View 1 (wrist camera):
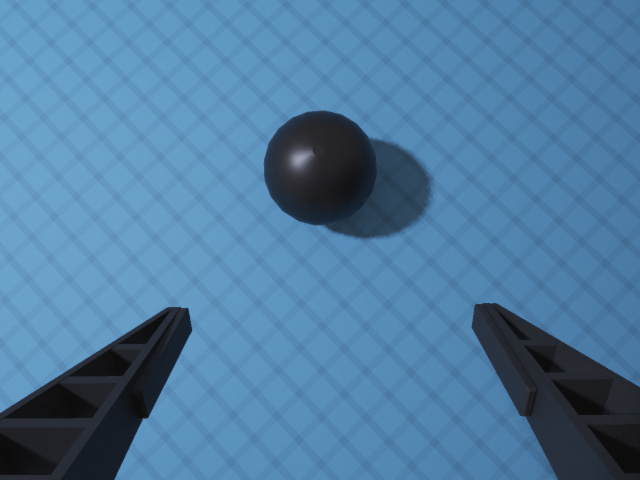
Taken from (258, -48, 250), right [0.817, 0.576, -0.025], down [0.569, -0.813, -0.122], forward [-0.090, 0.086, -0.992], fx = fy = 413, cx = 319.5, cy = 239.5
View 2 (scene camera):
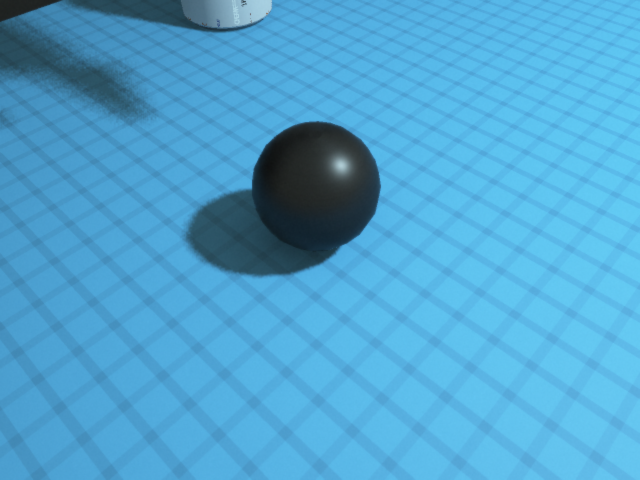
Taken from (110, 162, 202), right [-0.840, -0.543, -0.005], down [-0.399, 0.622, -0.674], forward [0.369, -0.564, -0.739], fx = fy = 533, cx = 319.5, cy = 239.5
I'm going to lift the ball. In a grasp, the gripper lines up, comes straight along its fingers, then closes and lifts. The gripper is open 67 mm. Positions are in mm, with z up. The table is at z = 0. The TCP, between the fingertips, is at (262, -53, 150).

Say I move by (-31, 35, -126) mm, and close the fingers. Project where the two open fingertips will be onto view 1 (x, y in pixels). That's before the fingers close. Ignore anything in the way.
(259, 218) and (380, 216)

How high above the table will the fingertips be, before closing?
24 mm

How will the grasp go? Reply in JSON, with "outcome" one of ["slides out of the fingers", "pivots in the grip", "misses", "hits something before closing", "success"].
{"outcome": "slides out of the fingers"}
